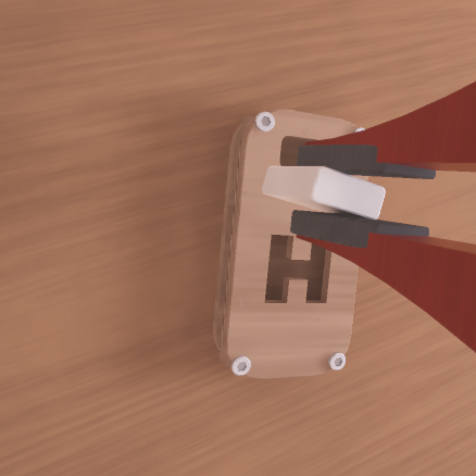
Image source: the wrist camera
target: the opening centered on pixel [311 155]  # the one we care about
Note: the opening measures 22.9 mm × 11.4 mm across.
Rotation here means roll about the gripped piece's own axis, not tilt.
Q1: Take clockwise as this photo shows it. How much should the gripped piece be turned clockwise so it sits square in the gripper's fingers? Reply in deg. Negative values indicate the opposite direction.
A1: -11
